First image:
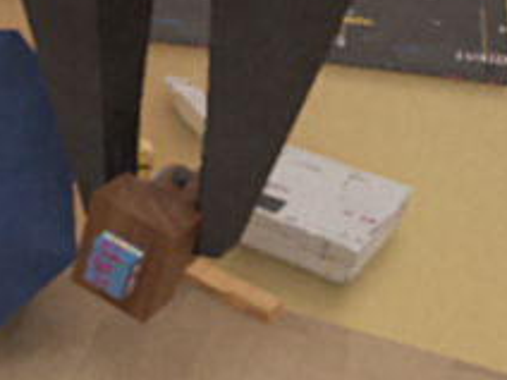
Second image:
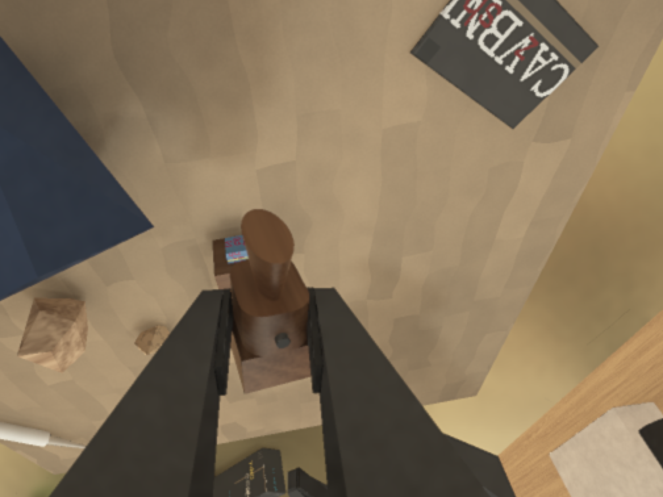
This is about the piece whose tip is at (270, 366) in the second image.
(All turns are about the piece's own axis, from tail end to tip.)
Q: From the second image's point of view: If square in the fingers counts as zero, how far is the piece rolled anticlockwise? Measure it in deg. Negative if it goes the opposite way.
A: 15.9
